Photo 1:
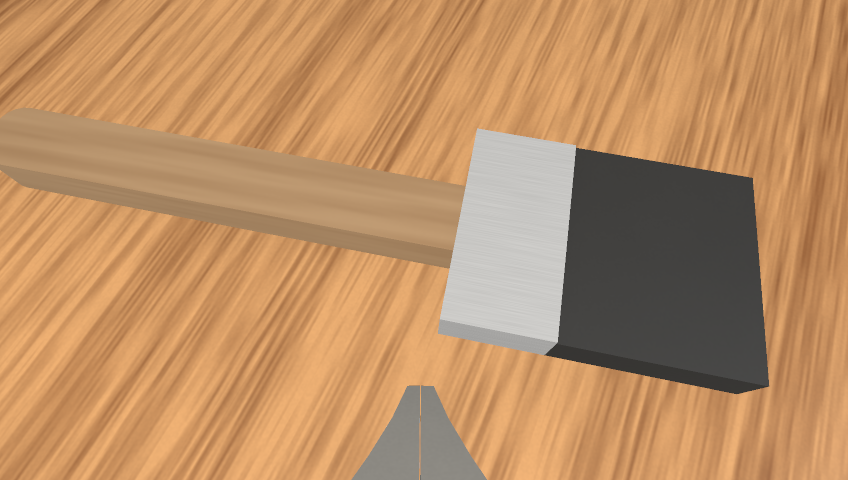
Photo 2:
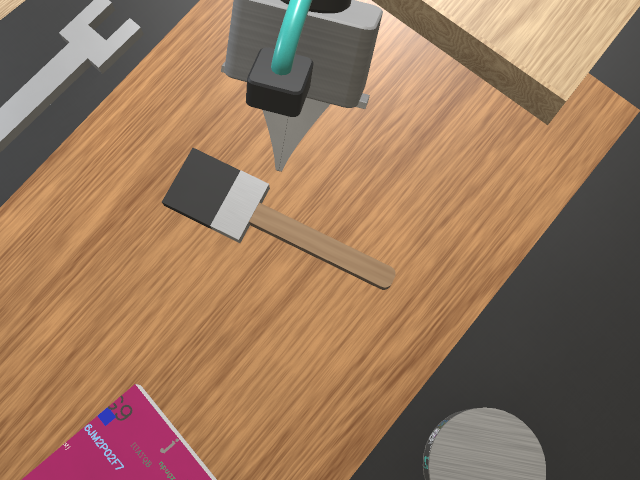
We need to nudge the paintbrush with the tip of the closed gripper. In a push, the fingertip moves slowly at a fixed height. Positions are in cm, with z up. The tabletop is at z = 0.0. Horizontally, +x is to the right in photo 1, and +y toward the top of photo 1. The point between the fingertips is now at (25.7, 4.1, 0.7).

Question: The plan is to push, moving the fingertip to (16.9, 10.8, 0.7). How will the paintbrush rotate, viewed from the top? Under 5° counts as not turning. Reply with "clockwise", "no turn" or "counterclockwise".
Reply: clockwise

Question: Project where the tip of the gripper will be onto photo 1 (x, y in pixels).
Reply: (99, 142)

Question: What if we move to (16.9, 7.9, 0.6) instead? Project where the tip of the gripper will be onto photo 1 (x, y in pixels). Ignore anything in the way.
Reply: (70, 241)

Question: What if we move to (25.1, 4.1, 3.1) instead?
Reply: (385, 378)
